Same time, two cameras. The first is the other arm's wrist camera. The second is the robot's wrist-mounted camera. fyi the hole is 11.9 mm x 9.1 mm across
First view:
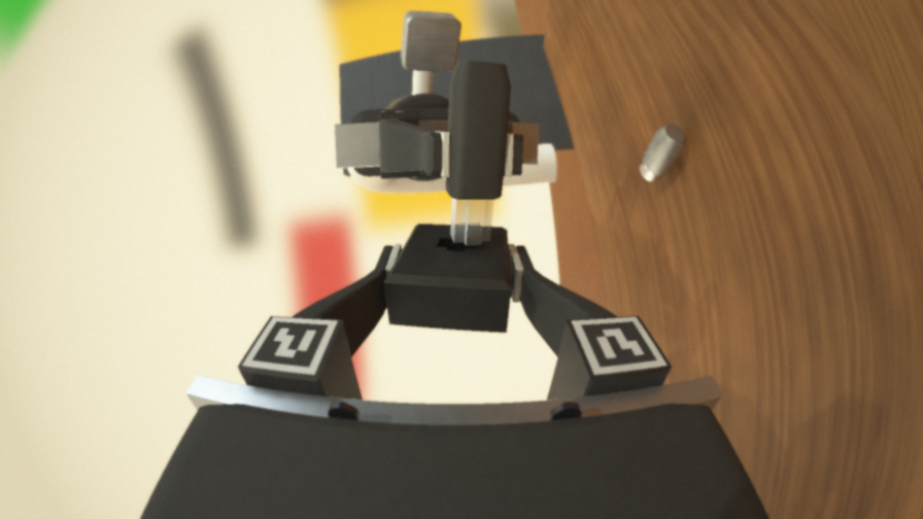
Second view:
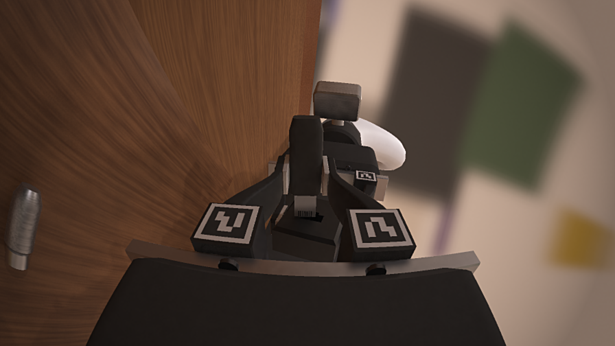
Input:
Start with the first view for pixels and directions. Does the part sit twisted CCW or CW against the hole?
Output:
It sits twisted 16° CCW.

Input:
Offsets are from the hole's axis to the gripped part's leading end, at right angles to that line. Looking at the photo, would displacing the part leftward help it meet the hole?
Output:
Yes

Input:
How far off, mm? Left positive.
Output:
-4.3 mm

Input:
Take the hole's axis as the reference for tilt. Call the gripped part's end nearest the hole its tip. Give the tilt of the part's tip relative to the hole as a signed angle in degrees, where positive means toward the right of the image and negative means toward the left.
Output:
-3°

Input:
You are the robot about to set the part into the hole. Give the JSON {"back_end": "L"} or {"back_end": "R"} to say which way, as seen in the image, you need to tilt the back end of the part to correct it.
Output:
{"back_end": "L"}

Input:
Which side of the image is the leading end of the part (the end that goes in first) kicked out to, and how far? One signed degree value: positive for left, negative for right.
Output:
3°
